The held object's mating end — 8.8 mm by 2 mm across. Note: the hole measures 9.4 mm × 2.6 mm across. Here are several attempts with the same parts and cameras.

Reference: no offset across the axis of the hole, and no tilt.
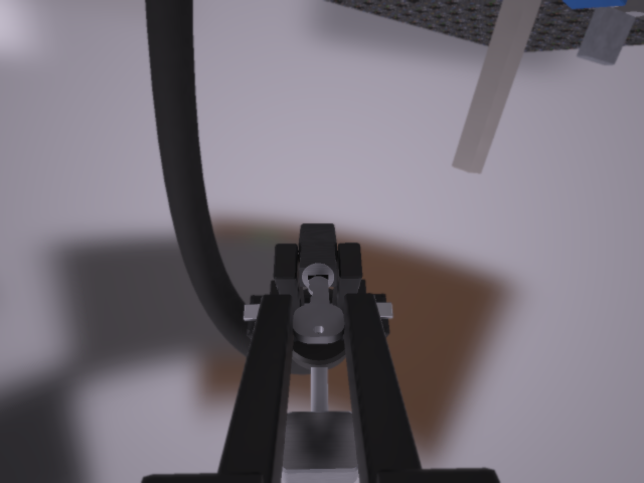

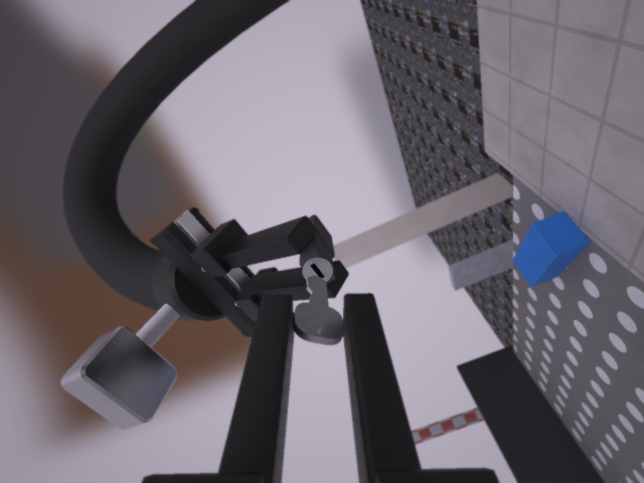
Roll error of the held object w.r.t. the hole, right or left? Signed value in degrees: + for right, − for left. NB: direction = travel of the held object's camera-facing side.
-40

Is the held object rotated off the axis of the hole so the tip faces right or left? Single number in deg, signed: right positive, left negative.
-1

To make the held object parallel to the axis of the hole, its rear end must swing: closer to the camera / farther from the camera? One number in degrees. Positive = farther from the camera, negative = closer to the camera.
-1

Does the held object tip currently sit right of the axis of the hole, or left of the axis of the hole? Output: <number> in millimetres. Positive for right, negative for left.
-1

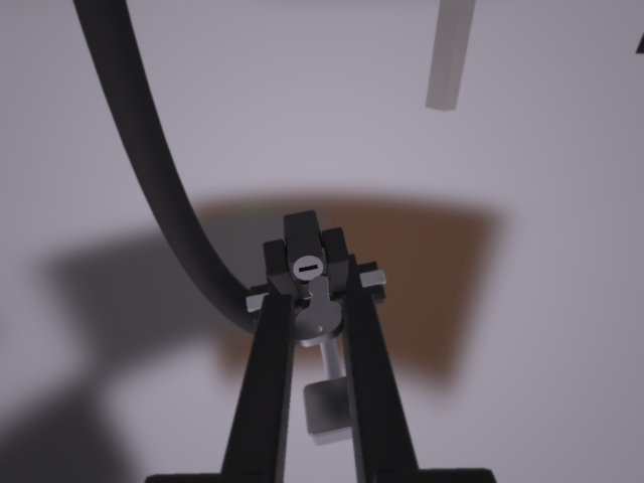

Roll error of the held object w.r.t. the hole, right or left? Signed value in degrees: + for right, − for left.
-11

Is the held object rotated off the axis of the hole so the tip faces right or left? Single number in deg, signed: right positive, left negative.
6

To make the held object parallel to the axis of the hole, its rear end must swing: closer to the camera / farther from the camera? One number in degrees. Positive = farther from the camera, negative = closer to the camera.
6

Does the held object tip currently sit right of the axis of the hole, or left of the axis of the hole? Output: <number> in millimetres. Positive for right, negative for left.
4

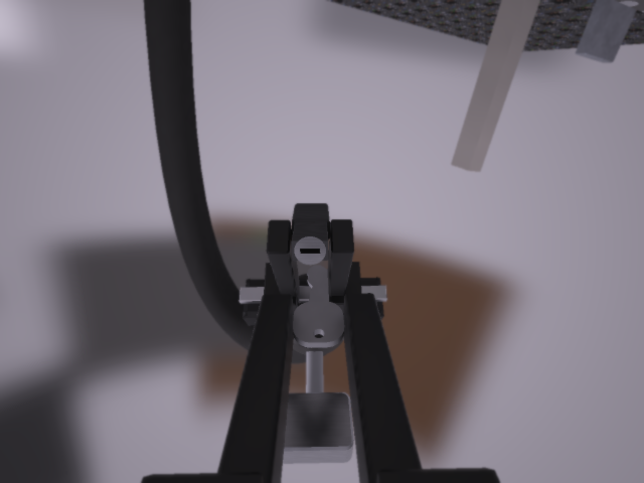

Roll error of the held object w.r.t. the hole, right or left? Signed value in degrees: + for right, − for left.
0

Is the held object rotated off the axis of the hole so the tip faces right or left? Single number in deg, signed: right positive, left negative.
-1

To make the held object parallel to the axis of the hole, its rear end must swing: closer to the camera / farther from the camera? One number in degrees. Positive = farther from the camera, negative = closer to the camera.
-13

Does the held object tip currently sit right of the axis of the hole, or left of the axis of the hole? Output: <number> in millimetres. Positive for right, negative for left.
3
